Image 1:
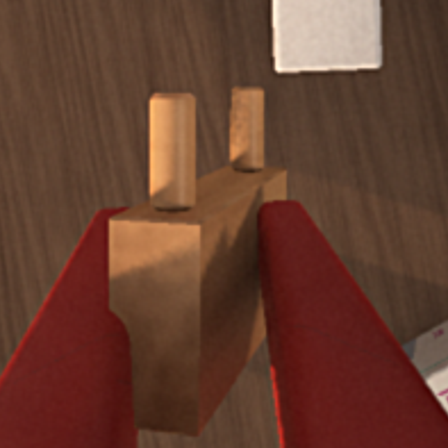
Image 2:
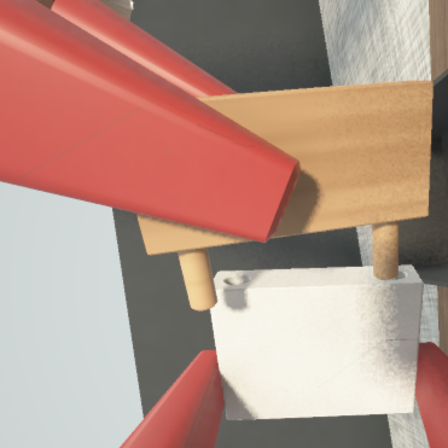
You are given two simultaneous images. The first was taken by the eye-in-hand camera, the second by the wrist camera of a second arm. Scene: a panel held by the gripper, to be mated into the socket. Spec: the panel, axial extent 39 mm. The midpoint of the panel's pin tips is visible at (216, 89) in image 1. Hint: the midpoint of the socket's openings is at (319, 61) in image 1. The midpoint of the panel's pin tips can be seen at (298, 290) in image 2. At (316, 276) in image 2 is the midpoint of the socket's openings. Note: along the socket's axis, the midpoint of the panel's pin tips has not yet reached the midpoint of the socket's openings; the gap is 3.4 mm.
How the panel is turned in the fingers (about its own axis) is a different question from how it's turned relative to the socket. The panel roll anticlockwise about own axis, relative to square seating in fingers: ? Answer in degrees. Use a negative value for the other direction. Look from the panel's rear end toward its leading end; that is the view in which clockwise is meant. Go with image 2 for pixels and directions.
17
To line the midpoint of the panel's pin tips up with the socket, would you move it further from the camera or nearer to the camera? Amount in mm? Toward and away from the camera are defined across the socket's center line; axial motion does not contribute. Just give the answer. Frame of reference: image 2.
15.2 mm further
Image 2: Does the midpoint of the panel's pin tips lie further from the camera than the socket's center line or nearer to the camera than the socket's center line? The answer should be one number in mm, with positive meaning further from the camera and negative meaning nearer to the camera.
-15.2
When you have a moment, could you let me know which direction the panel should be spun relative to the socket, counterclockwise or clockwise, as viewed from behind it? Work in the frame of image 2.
Clockwise
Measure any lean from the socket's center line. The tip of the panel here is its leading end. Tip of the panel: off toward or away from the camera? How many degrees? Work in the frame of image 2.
Away, 2°
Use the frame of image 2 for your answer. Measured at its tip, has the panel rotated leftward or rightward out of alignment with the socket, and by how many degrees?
Rightward, 3°
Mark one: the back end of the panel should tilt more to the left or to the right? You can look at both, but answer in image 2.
right
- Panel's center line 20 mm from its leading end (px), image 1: (216, 224)
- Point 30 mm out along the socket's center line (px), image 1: (326, 258)
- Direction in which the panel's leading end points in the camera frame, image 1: [0.00, -1.00, -0.02]
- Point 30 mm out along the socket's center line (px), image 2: (311, 153)
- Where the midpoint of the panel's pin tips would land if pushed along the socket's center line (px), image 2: (299, 304)
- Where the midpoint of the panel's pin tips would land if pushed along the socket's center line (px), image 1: (215, 67)
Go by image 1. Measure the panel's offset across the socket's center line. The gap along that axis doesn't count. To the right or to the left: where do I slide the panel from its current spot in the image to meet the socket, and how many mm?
To the right, 15.4 mm
